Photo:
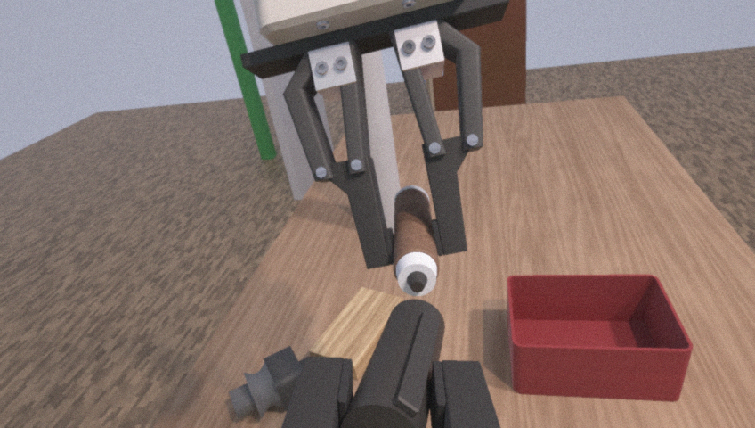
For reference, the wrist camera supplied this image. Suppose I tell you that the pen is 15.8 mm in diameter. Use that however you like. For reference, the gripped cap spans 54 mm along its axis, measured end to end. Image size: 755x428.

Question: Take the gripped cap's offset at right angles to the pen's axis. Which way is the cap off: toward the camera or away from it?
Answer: Away from the camera, 3 mm.
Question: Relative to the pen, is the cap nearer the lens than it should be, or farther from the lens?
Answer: Farther
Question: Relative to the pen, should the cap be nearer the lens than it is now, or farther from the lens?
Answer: Nearer
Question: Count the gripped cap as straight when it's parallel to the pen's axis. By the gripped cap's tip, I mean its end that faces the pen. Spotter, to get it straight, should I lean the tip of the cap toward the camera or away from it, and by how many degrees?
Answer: Toward the camera, 9°
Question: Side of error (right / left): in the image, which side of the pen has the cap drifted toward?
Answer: Left
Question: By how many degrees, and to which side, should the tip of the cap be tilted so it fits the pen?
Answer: 10° to the left
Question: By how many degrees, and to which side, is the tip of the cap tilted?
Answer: 10° to the right
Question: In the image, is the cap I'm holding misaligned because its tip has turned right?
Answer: Yes
